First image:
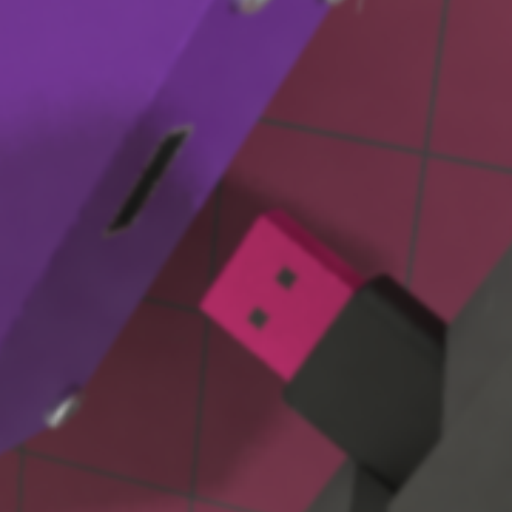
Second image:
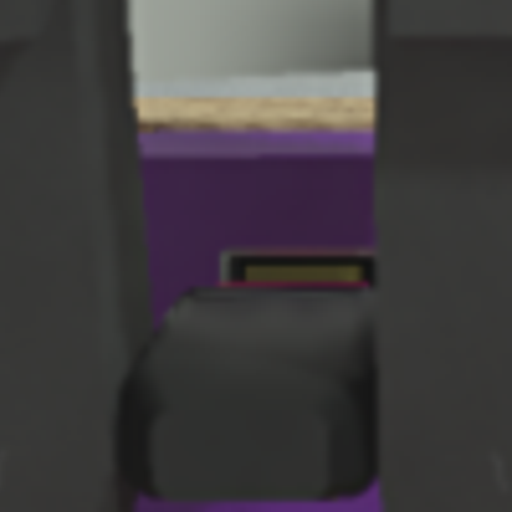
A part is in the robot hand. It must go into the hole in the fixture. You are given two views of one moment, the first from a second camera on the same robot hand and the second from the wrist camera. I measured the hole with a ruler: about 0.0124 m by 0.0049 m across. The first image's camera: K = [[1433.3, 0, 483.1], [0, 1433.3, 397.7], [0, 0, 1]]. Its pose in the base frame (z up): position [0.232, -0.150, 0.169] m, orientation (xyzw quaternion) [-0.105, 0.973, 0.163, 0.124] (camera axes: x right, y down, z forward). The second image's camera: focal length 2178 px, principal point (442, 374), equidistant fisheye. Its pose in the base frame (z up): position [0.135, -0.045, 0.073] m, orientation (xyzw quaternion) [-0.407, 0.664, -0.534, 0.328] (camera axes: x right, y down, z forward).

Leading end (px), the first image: (237, 256)
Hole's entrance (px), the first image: (147, 181)
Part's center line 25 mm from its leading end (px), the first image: (431, 417)
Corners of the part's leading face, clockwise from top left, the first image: (259, 214), (278, 206), (217, 296), (197, 306)
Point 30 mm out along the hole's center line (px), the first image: (379, 374)
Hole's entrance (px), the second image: (302, 285)
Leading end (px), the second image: (292, 311)
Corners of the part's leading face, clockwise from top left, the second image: (215, 283), (370, 283), (370, 340), (216, 340)
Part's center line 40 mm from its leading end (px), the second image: (247, 435)
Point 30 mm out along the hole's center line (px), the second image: (275, 361)
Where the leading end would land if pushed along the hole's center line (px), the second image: (302, 285)
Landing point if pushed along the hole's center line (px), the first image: (147, 181)
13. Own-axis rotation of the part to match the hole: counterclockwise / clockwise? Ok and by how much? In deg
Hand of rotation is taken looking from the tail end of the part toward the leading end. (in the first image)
0 deg
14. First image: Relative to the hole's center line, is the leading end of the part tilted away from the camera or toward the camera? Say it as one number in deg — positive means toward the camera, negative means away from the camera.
0
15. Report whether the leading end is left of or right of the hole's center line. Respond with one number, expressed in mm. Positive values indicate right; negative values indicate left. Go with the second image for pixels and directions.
0.0
